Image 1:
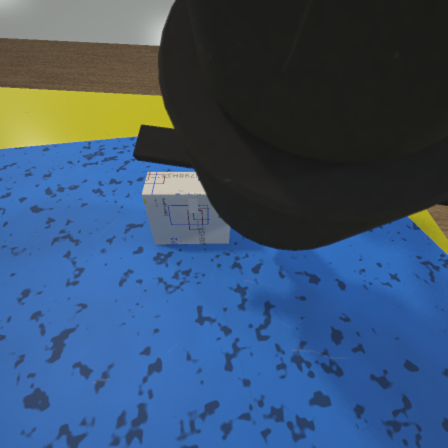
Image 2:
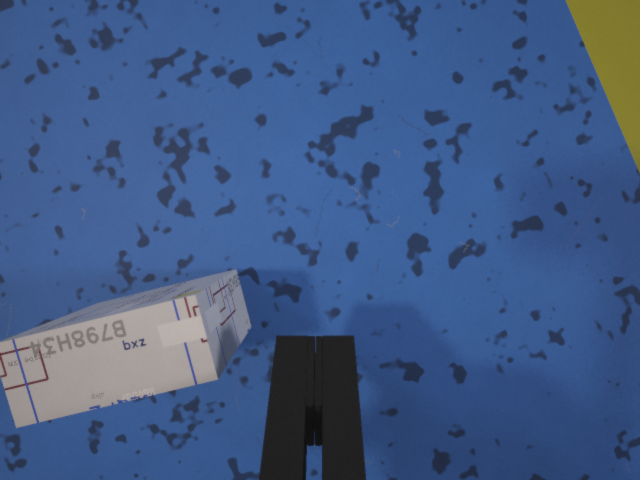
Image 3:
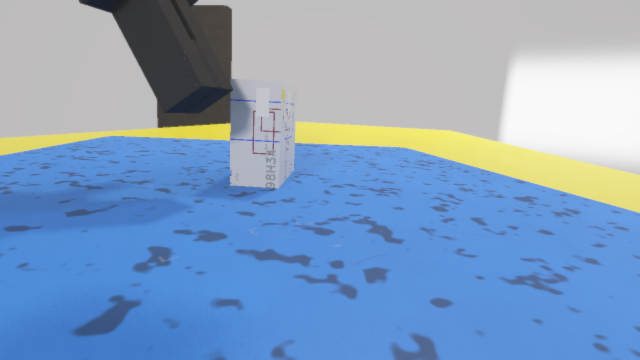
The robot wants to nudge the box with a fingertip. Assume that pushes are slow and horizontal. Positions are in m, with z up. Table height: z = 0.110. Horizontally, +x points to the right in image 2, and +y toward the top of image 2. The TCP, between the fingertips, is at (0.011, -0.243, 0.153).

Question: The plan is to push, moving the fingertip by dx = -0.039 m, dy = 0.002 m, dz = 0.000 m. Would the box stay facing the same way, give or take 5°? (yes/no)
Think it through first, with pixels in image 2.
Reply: The push goes from (315, 357) to (197, 349).
In image 2, it goes mostly left.
The center of mass is at (146, 334). Projected to the push's height, it's at (125, 348).
The push's line passes through the center of mass.
Pushing left, through the center of mass, slides it with almost no turn.
Answer: yes

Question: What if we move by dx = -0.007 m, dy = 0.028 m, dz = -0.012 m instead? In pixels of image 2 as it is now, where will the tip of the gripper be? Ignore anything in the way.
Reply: (297, 267)

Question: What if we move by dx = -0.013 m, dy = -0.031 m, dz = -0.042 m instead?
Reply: (286, 392)

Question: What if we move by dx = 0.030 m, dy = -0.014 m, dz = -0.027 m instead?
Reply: (391, 366)

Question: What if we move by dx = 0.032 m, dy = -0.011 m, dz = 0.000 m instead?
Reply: (413, 391)

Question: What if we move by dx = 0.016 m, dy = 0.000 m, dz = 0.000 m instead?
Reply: (365, 357)
